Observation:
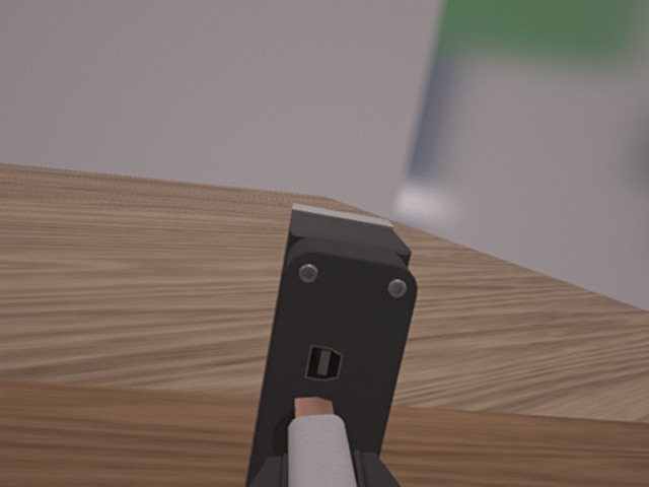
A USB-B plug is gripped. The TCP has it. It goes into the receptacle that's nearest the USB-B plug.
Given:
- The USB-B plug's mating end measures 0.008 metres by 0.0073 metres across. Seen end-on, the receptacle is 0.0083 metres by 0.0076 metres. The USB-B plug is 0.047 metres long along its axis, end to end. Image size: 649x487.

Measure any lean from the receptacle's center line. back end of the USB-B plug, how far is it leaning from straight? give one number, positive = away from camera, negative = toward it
-1.6°
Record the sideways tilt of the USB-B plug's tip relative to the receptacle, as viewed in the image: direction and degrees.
Left, 2.3°
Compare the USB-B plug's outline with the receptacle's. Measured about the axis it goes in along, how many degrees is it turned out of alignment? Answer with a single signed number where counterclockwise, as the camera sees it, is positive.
+12.5 degrees
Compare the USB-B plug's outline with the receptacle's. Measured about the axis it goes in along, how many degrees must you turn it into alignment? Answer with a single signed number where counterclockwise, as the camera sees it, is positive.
-12.5 degrees
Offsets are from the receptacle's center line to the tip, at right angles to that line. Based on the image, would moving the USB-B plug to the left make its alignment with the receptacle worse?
Yes
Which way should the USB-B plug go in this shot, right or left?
It should go right.
